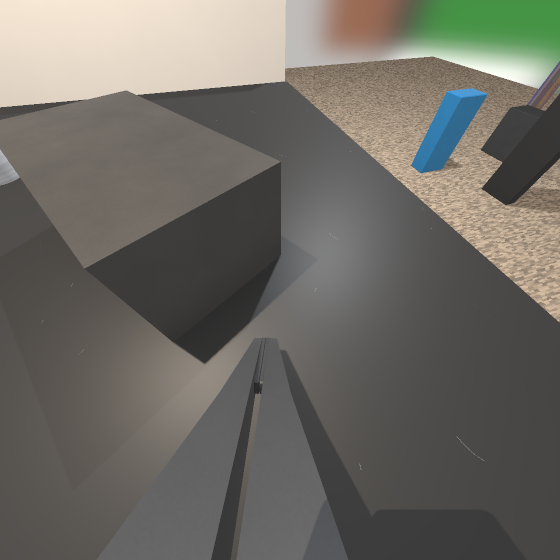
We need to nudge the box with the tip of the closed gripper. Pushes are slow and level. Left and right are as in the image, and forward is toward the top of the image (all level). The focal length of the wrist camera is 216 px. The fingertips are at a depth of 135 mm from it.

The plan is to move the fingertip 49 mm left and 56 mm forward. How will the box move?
It slides along with almost no turn.
